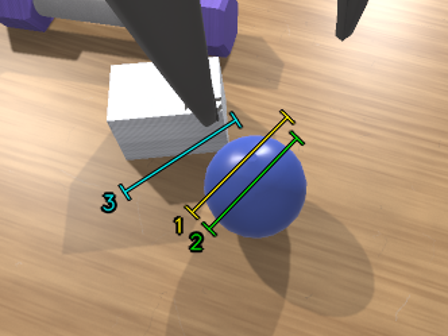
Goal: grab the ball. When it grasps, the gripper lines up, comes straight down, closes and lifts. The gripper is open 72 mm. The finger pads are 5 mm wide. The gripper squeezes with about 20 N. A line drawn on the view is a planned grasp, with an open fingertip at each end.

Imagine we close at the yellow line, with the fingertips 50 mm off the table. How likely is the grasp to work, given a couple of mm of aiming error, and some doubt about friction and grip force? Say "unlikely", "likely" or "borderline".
unlikely
